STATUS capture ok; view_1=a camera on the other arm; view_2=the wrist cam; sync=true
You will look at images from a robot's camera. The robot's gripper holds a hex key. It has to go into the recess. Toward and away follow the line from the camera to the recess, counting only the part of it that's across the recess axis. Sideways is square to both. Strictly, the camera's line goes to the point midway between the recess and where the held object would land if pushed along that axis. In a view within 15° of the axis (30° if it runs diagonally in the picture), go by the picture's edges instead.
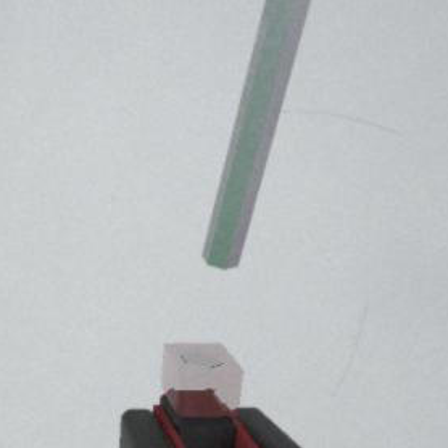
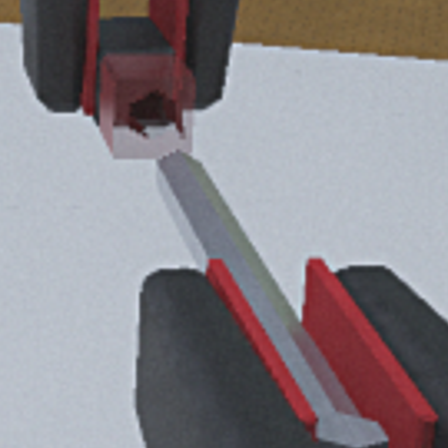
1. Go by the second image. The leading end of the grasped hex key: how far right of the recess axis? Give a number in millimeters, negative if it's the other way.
-0.9
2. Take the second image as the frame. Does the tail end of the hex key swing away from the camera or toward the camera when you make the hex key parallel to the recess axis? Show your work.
Tip at (177, 172)
50 mm back along its center line: (275, 345)
If it were straight, that would be at (328, 423)
The difference has a component of 88.6 px toward the camera
At about 10.39 px/mm, that's 88.6 / 10.39 = 8.5 mm
Its tail end leans asin(8.5 / 50) = 10° that way, so its tip points away from the camera
So: away
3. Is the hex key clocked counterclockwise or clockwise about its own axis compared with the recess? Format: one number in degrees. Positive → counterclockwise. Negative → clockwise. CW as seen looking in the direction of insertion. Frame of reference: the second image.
0
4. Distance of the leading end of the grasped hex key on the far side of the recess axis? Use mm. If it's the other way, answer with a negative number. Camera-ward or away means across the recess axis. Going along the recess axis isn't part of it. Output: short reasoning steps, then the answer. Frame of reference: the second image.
The second image: tip at (177, 172), recess at (153, 118)
The first image: tip at (219, 263), recess at (202, 356)
Let g be the gap along the axis, d the offset away from the second image's camera, and s the offset to the right in the second image
s ≈ -0.9 mm
In the second image it looks 6.5 mm out along the axis: 0.45 g + 0.89 d = 6.5
In the first image it looks 14.8 mm out along the axis: 0.91 g + 0.26 d - 0.32 s = 14.8
Solving: g = 16.2 mm, d = -0.9 mm
So: -0.9
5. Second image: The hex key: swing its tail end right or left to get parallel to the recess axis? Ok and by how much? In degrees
0°
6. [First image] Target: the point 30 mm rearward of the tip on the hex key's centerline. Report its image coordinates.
(268, 73)
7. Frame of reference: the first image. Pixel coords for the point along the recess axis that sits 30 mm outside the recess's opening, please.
(218, 177)
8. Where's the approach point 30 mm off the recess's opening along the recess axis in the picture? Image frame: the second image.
(222, 229)
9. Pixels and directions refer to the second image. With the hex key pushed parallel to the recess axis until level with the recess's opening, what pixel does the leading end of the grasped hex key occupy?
(143, 116)
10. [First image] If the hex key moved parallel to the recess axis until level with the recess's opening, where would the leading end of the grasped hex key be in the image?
(210, 357)
